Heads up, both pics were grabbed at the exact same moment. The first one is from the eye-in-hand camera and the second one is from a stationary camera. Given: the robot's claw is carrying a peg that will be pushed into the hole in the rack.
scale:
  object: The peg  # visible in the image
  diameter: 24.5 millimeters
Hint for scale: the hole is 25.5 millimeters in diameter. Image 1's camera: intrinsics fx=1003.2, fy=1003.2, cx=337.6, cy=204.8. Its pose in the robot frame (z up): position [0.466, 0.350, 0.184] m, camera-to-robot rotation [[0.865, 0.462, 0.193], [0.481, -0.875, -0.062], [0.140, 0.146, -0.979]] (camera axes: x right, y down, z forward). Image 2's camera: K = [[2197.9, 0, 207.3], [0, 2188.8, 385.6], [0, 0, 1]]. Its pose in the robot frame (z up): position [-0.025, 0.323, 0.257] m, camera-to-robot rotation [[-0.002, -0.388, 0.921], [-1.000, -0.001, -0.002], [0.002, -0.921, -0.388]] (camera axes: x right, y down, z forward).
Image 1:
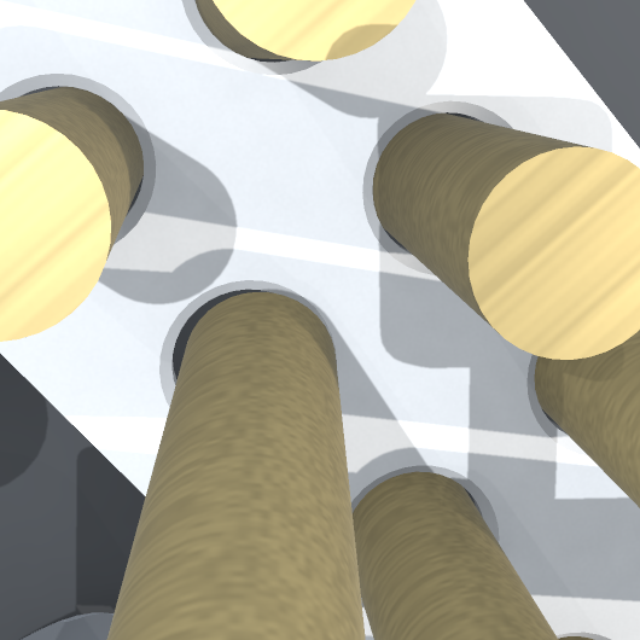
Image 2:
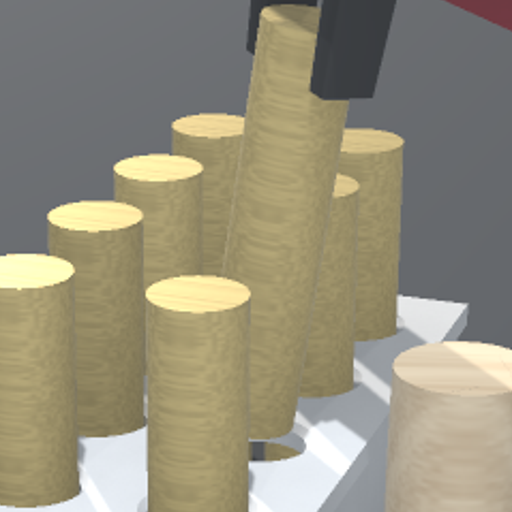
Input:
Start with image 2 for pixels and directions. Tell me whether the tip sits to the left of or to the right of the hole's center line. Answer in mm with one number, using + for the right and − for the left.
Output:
-2.7
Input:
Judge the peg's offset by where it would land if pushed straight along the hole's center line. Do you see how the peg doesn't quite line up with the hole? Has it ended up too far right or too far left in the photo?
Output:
It's ended up too far left.
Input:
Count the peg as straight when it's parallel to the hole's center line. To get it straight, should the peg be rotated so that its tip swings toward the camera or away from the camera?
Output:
Toward the camera
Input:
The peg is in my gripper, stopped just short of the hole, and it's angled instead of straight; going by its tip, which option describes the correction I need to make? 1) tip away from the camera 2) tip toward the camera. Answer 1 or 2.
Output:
2
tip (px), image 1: (260, 363)
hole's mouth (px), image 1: (249, 366)
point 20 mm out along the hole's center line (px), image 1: (256, 407)
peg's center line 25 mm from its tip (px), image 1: (254, 436)
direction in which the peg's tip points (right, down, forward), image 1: [-0.04, -0.25, 0.97]
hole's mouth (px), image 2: (257, 438)
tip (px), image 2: (247, 417)
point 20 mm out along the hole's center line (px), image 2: (258, 367)
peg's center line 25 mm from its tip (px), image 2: (261, 330)
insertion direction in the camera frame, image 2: [0.00, 0.92, 0.39]
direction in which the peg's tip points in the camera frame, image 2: [-0.14, 0.90, 0.42]
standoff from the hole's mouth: 5.8 mm
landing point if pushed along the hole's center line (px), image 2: (247, 438)
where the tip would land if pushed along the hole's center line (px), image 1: (258, 353)
